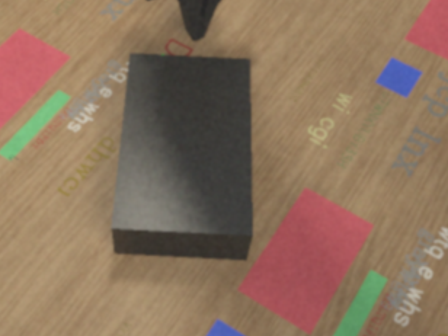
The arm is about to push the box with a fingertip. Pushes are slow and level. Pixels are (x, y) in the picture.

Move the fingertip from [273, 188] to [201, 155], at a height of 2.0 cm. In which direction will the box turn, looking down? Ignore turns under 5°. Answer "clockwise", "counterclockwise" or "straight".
straight
